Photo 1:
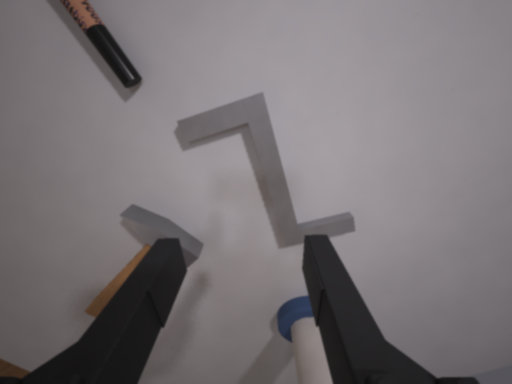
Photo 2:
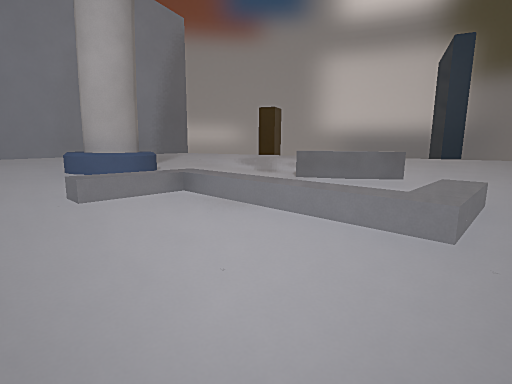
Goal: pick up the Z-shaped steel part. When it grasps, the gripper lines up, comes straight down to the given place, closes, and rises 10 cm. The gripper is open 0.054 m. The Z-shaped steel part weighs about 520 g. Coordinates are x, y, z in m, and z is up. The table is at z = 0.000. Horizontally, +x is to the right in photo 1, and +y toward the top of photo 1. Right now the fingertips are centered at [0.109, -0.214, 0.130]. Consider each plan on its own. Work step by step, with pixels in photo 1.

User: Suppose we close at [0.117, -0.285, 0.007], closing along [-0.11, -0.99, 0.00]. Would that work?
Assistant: Open fingertips: [256, 243] and [262, 205]
Their height above the table: 0.007 m
Way in: a finger hits the Z-shaped steel part at [272, 201].
Answer: No.

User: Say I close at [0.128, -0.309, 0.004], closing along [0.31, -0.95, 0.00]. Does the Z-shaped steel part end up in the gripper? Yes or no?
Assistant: Open fingertips: [261, 222] and [274, 256]
Their height above the table: 0.004 m
Way in: clear.
Between the pads: nothing. They close 0.010 m to the side of it.
Answer: No

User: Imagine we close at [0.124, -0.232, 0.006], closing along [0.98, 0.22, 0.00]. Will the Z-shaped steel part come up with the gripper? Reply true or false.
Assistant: Open fingertips: [241, 188] and [292, 178]
Their height above the table: 0.006 m
Way in: clear.
The fingers overlap it by 0.006 m from their tips.
Width at the pads: 0.019 m
Once gripped, the pads press on it head-on.
Weight: about 520 g
Center of mass: [276, 180], 0.001 m horizontally from the middle of where it's gripped
The pads can hold that.
Answer: true

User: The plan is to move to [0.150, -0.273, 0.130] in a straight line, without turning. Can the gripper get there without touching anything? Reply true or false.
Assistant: Path of the gripper's tip: [242, 253] to [315, 334]
Height above the table: 0.130 m to 0.130 m
Nothing is in the way.
Answer: true

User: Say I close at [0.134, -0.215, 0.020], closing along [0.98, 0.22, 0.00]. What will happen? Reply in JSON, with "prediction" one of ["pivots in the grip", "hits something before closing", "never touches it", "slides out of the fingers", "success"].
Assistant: Open fingertips: [250, 177] and [306, 166]
Their height above the table: 0.020 m
Way in: clear.
Between the pads: nothing. They close 0.008 m short of it.
Answer: {"prediction": "never touches it"}

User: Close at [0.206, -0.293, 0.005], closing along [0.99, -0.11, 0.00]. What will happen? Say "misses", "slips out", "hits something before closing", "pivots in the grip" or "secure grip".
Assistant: Open fingertips: [312, 228] and [357, 233]
Their height above the table: 0.005 m
Way in: a finger hits the Z-shaped steel part at [315, 225].
Answer: hits something before closing
